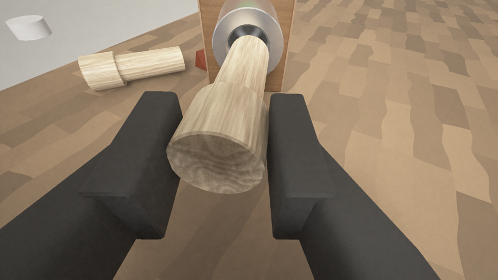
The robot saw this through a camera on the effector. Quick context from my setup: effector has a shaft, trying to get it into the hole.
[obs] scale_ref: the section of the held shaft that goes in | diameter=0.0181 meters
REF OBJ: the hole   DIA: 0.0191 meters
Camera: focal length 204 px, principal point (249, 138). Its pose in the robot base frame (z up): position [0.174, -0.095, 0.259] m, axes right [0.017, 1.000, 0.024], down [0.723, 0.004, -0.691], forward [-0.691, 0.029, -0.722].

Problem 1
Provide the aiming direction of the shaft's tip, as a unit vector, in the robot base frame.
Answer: [-0.99, 0.15, -0.02]
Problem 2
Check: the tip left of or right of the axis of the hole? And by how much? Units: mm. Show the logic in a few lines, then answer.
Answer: Tip at (249, 56), hole at (247, 48)
Gap along the axis ≈ 3.6 mm
Pushed straight in, it lands at (249, 52)
Its miss has a component of 1.3 px right
Scale that way ≈ 2.13 px/mm
Offset = 1.3 / 2.13 = 0.6 mm
Answer: Right, 0.6 mm
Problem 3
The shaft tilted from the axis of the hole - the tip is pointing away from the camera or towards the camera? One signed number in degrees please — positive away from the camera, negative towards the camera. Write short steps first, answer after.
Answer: If it were straight, the shaft would be seen about 24° from end-on
It's seen about 24° from end-on
Its tail end leans 24 - 24 = 0°
Answer: 0
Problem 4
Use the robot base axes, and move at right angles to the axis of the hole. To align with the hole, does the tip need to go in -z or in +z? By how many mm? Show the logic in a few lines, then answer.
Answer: Move right ≈ -0.6 mm, along [0.01, 1.00, 0.02]
Move away from the camera ≈ -2.0 mm, along [0.00, 0.02, -1.00]
z: -0.6 × 0.02 + -2.0 × -1.0 = 2.0 mm
Answer: +z, 2.0 mm
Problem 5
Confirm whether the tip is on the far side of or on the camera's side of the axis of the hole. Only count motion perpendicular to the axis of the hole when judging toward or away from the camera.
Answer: Far side
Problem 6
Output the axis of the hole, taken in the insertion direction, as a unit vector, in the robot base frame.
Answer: [-1.00, 0.01, 0.00]
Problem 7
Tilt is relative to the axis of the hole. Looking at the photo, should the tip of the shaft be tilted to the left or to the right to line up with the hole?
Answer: To the left.
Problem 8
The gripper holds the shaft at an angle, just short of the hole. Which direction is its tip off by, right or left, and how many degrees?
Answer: Right, 8 degrees
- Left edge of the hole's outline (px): (227, 48)
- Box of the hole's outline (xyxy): [227, 26, 268, 67]
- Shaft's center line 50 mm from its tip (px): (227, 128)
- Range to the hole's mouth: 10.4 cm
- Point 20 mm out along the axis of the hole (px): (247, 69)
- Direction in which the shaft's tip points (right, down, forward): [0.13, -0.70, 0.70]
